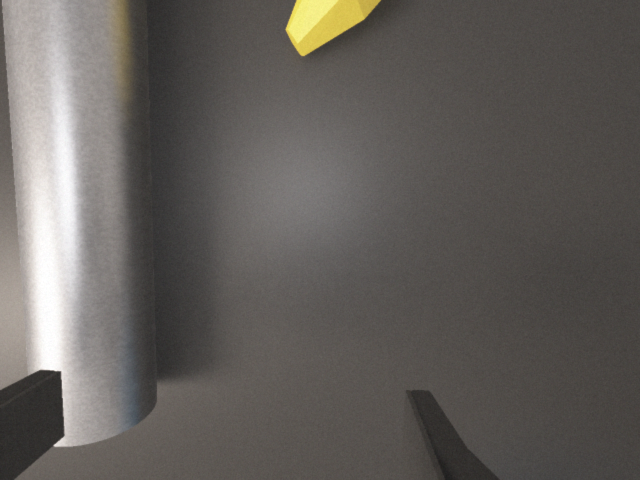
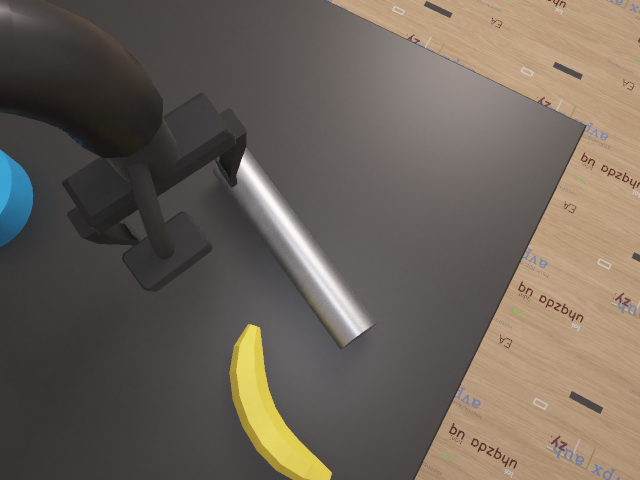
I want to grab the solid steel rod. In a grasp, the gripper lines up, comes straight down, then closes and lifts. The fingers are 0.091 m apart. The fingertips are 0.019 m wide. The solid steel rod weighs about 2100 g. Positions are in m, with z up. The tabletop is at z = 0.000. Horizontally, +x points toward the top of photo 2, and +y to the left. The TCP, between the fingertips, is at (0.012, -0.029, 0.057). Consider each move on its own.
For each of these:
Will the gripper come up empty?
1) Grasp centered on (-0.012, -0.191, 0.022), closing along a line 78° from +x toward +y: Yes.
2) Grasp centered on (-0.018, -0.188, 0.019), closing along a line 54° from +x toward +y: Yes.
